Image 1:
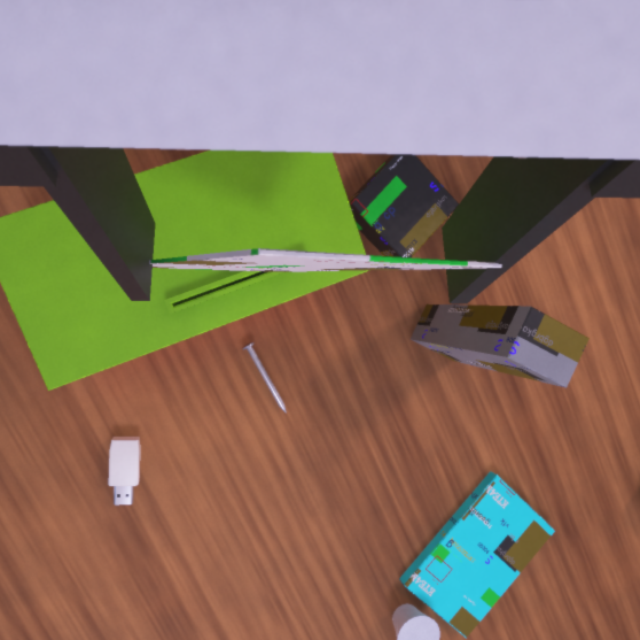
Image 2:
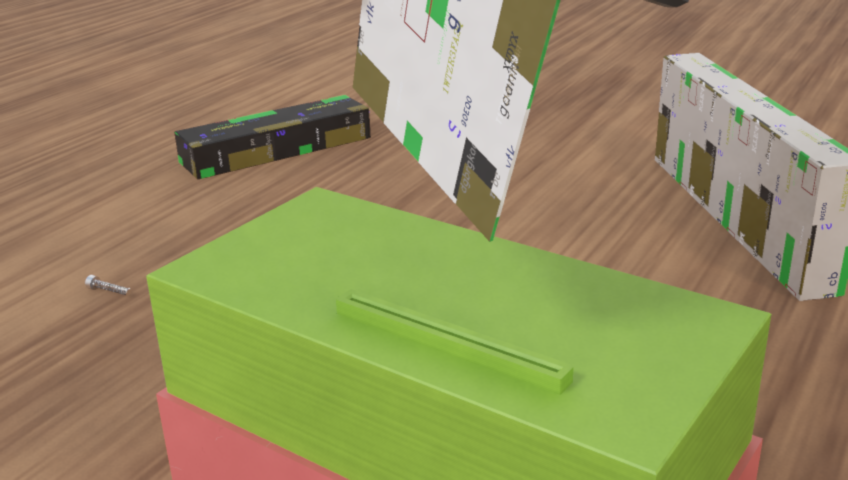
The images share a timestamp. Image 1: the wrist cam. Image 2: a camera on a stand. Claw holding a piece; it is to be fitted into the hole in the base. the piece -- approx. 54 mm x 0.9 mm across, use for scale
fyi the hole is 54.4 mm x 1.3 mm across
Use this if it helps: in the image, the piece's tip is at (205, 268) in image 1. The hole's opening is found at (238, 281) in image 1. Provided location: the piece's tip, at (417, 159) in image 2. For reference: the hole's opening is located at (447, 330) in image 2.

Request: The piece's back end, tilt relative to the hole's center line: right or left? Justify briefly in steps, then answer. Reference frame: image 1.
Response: Tip at (205, 268)
50 mm back along its center line: (288, 264)
If it were straight, that would be at (210, 253)
The difference has a component of 79.8 px right
At about 4.47 px/mm, that's 79.8 / 4.47 = 17.9 mm
Its back end leans asin(17.9 / 50) = 21° that way, so its tip points left
Answer: Right
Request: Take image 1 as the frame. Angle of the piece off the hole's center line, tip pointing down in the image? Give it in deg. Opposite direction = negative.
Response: -2
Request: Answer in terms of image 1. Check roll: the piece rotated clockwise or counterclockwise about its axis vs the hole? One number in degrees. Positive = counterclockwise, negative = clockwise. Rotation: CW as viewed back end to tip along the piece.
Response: -20
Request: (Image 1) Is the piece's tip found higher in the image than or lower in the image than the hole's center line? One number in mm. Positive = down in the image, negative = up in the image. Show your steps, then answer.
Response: Tip at (205, 268), hole at (238, 281)
Gap along the axis ≈ 35.2 mm
Pushed straight in, it lands at (204, 273)
Its miss has a component of 7.0 px up in the image
Scale that way ≈ 2.57 px/mm
Offset = 7.0 / 2.57 = 2.7 mm
Answer: -2.7
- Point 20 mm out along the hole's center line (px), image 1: (243, 279)
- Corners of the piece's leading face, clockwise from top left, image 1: (122, 263), (275, 269), (275, 271), (123, 266)
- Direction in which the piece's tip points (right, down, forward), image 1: [-0.52, -0.11, 0.85]
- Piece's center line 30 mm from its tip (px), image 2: (439, 41)
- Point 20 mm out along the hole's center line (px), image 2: (445, 248)
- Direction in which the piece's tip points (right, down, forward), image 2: [-0.15, 0.69, 0.70]
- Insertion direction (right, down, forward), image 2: [0.03, 0.89, 0.45]
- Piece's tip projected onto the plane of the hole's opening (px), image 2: (422, 301)
